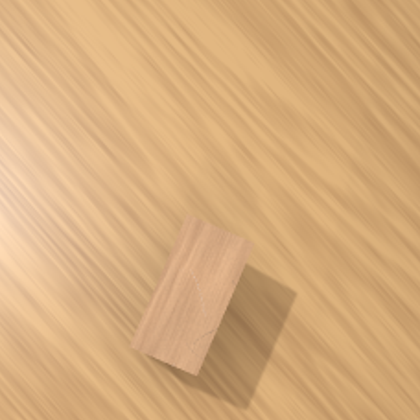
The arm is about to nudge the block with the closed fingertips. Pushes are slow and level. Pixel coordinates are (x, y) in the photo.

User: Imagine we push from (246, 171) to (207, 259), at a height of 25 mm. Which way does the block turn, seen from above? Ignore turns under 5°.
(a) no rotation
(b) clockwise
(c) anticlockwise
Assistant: a
